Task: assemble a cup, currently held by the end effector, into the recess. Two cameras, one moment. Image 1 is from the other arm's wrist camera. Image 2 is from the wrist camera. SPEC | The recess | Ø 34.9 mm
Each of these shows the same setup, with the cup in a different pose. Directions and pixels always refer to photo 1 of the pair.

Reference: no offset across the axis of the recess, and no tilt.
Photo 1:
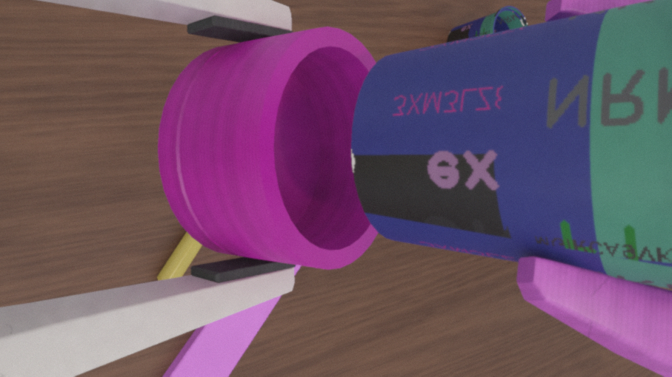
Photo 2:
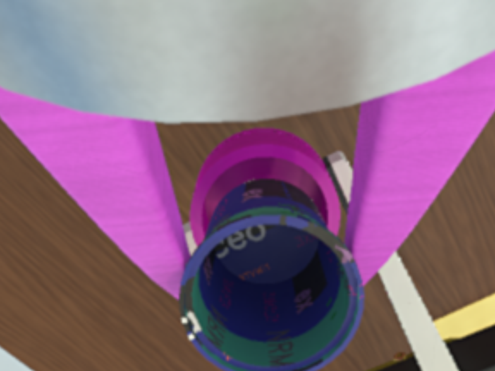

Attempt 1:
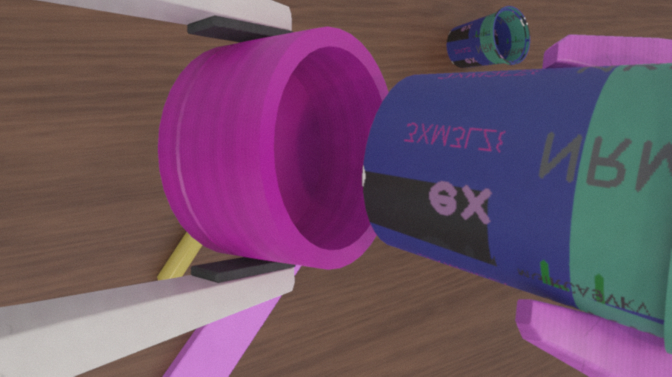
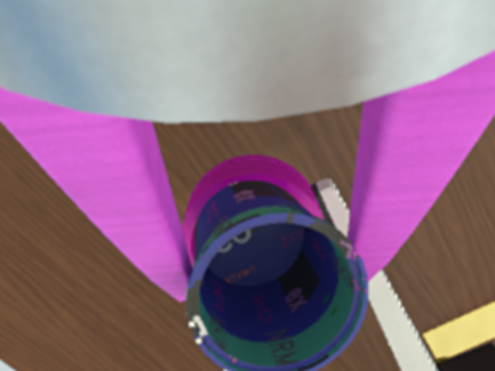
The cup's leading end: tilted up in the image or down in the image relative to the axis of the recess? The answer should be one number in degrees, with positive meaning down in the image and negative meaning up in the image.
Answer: -7

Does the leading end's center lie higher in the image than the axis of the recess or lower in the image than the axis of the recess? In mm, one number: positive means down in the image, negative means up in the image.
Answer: 2
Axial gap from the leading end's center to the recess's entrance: 10 mm

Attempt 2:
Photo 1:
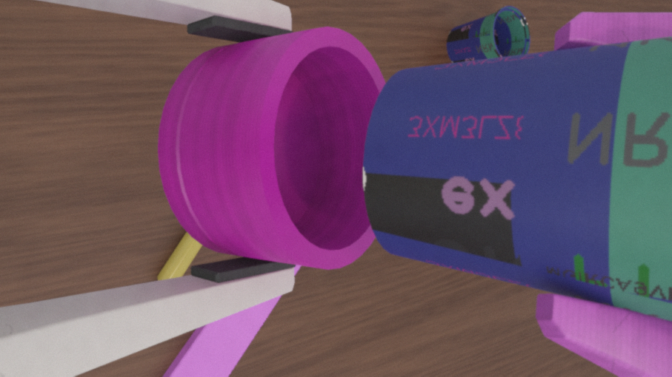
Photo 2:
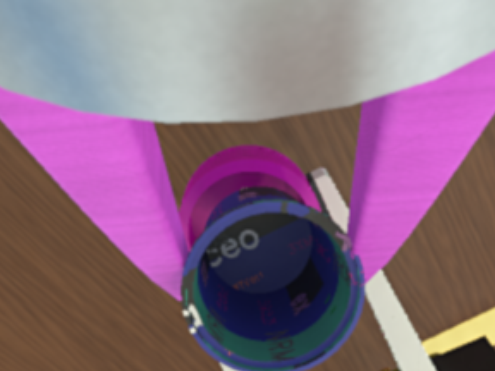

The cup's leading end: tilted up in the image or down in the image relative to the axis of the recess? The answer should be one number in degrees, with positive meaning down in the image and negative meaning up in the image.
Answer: -3

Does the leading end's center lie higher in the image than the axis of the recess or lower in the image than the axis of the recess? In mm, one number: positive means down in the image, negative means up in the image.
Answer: 2
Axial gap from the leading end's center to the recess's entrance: 13 mm

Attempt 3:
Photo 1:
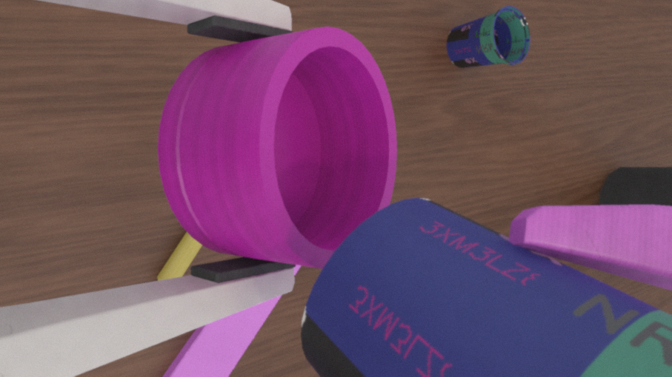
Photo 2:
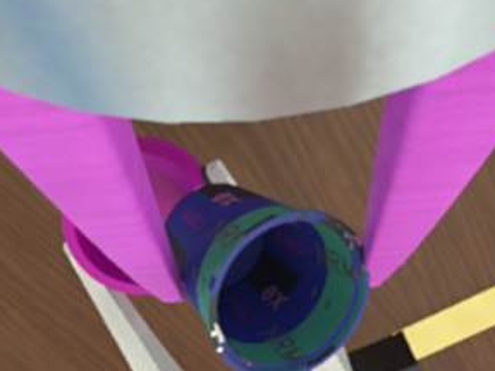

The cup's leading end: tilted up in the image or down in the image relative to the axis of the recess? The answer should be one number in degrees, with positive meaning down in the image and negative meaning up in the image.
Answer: -24

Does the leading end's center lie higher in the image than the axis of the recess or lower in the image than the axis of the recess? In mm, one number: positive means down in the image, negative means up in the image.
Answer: 22
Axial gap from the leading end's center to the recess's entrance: 13 mm
